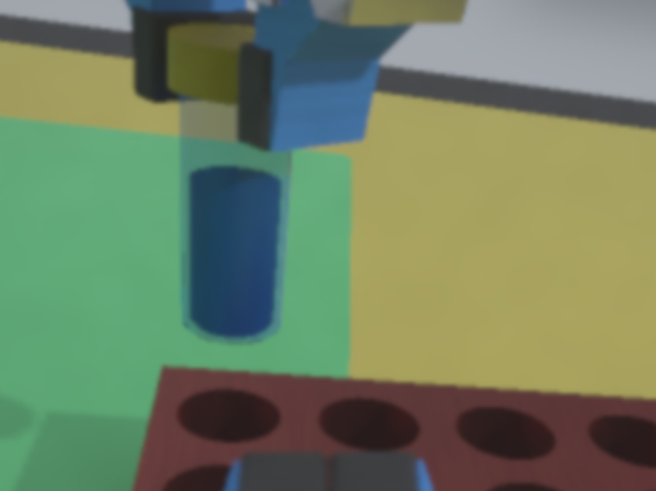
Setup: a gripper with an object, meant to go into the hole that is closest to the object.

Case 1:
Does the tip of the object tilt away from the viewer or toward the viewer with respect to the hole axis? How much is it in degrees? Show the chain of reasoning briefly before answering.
If it were straight, the object would be seen about 65° from end-on
It's seen about 65° from end-on
Its rear end leans 65 - 65 = 0°
Answer: 0 degrees

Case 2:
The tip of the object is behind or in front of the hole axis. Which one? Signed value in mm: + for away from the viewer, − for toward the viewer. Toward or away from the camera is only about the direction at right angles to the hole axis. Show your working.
Tip at [231, 324], hole at [228, 414]
Gap along the axis ≈ 23.5 mm
Pushed straight in, it lands at [228, 417]
Its miss has a component of 3.2 px toward the viewer
Scale that way ≈ 2.2 px/mm
Offset = 3.2 / 2.2 = 1.5 mm
Answer: -1.5
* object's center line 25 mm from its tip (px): [234, 209]
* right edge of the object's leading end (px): [275, 327]
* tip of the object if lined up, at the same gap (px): [231, 321]
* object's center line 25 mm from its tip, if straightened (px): [234, 209]
